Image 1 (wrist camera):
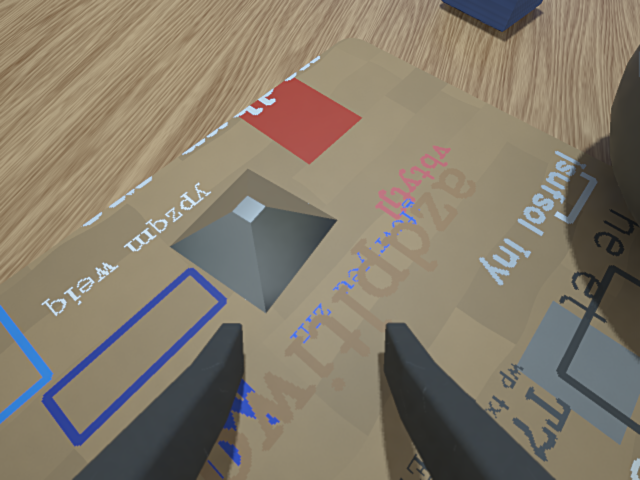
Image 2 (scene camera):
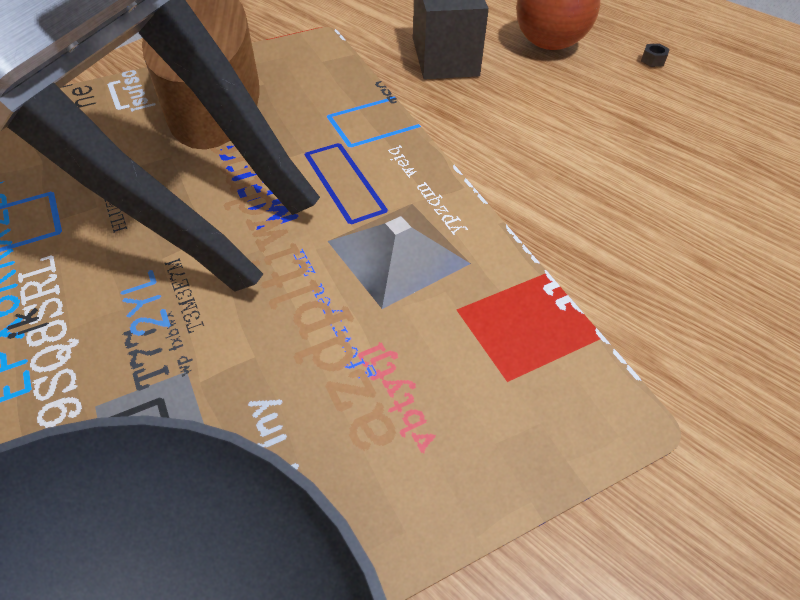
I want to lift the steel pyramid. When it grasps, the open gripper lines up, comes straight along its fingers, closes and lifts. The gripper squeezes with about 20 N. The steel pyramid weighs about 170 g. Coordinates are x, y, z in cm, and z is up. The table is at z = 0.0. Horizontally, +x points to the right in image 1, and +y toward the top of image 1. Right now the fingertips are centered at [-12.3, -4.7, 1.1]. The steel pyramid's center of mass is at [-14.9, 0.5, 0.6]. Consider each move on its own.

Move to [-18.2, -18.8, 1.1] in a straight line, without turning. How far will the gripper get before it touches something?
About 5.1 cm

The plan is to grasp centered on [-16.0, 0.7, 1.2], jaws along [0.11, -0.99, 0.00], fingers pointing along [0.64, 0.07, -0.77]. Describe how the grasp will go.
It slips out of the fingers as they lift.

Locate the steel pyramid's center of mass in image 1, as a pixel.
[253, 226]
